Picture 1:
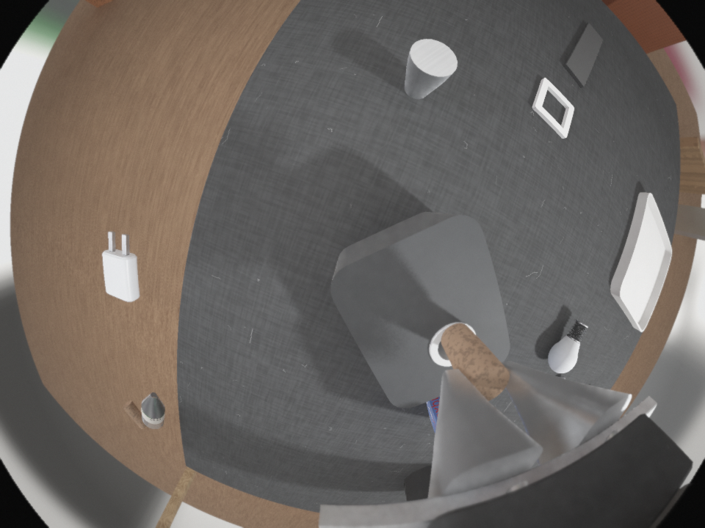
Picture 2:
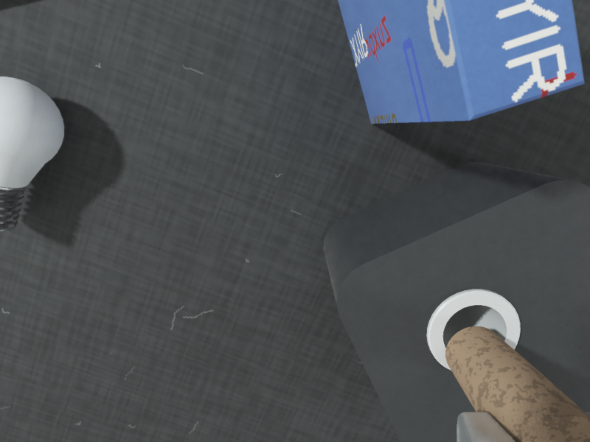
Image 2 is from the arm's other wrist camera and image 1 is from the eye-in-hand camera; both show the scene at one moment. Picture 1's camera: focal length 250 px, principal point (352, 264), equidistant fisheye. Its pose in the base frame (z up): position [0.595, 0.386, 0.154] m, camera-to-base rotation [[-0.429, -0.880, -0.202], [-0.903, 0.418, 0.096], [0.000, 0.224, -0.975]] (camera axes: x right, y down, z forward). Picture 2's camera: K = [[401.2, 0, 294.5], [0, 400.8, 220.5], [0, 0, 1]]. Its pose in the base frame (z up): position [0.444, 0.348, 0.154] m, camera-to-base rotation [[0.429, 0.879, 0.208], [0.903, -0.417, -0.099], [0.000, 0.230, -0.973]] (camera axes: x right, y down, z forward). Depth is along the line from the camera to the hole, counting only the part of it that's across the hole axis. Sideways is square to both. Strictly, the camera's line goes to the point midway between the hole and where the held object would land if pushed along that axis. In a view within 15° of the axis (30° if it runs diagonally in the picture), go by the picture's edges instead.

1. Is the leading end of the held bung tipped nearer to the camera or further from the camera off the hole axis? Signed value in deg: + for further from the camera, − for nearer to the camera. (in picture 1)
0
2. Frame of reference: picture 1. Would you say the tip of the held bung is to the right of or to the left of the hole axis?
right
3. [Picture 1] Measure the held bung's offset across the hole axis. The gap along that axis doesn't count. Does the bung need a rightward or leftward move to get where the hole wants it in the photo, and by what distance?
Leftward, 3.3 mm
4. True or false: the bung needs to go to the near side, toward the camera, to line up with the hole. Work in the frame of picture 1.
False
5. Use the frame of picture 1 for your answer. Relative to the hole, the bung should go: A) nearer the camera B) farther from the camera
B
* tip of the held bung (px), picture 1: (455, 337)
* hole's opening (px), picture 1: (454, 346)
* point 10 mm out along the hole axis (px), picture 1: (461, 357)
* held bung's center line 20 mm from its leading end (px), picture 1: (471, 360)
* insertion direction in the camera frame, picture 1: [0.00, -0.22, 0.97]
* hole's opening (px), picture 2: (474, 334)
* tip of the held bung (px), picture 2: (473, 352)
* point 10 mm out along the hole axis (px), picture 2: (492, 354)
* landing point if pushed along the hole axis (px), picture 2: (473, 351)
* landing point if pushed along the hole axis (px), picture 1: (455, 337)
